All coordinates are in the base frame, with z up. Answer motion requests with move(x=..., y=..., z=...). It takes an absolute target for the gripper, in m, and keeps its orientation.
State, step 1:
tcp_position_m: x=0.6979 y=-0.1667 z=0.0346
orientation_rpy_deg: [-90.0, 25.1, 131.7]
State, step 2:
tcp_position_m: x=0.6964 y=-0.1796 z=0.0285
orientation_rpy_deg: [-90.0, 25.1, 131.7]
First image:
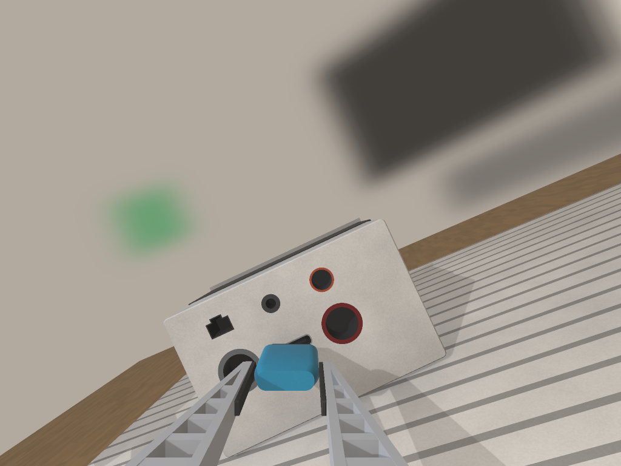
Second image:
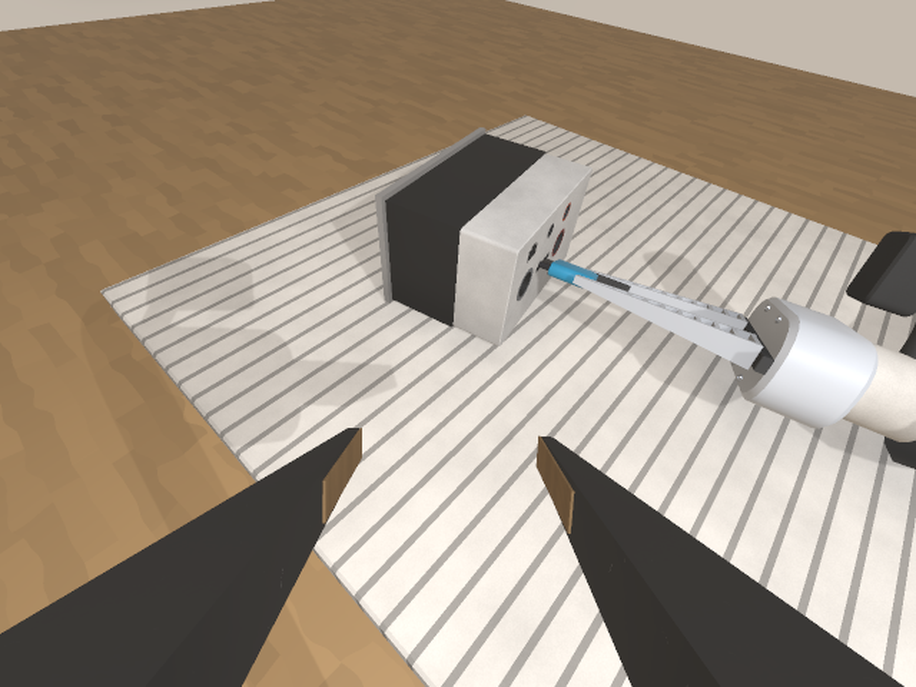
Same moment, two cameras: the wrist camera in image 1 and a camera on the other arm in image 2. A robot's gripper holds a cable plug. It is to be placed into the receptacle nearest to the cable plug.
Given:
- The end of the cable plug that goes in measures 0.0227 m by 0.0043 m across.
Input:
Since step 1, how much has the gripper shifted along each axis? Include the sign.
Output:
x=-0.0015 y=-0.0129 z=-0.0061
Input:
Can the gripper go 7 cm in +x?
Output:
move(x=0.7664, y=-0.1796, z=0.0285)
